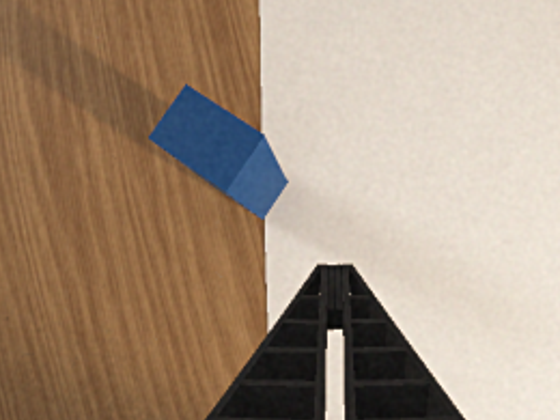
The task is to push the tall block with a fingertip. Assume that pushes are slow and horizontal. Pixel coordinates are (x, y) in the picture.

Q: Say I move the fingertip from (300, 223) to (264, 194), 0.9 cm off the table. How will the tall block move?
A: It slides along with almost no turn.
